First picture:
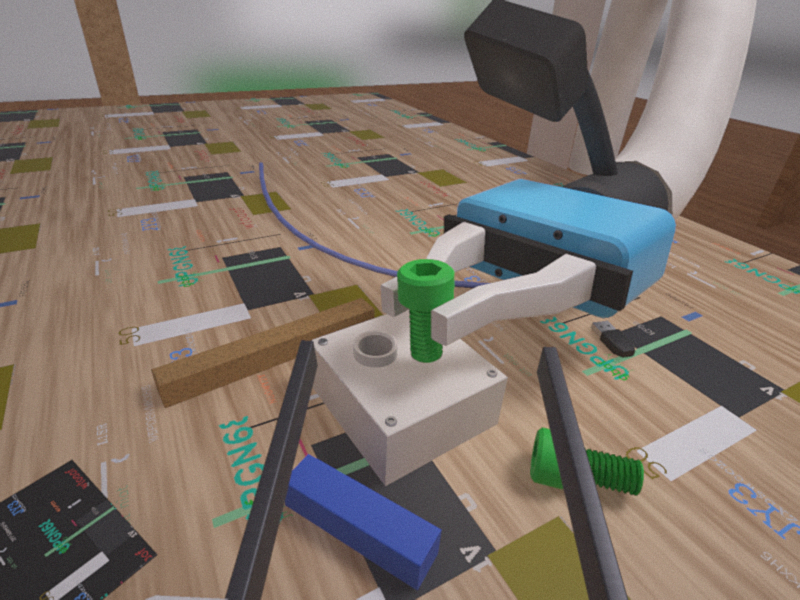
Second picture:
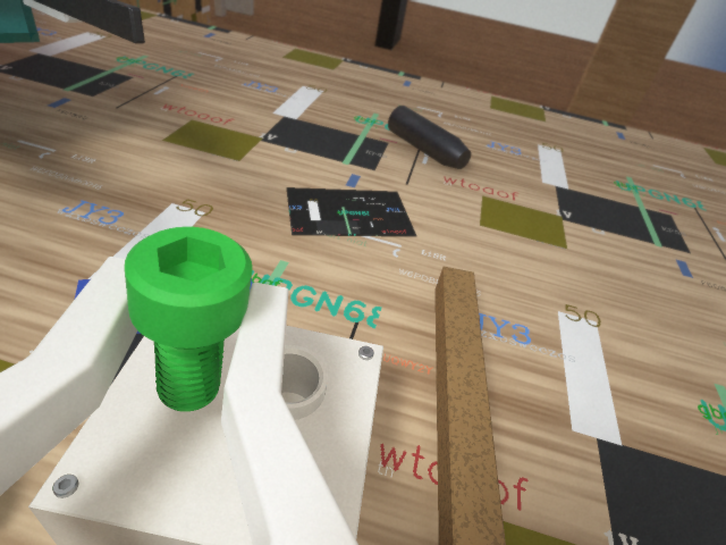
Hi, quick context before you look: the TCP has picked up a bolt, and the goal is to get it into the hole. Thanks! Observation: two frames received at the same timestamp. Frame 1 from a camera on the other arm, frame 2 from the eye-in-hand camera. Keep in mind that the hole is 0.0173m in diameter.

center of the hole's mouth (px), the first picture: (375,343)
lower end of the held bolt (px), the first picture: (426,353)
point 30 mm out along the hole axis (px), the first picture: (376,292)
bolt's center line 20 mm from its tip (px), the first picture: (426,317)
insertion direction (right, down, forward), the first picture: [-0.04, 0.84, 0.54]
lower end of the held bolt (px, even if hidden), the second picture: (189,387)
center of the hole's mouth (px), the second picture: (289,374)
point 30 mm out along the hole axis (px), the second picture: (296,302)
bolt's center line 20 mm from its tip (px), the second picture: (190,337)
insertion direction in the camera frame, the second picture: [-0.15, 0.75, 0.65]
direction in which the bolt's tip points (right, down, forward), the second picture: [-0.24, 0.75, 0.62]
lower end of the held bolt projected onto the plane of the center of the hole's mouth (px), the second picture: (190,396)
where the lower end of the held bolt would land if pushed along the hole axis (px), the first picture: (425,360)
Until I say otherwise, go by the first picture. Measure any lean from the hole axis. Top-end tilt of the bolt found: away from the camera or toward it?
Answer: The top end is tilted 3.0° away from the camera.
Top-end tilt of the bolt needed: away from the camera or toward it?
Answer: The top end needs tilting 3.0° toward the camera.
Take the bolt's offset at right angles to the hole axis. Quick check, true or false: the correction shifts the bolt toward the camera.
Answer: False
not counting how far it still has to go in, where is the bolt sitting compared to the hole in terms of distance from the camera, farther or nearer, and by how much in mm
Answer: nearer, 11.3 mm
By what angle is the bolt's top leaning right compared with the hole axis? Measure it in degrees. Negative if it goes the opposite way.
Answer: -4.5
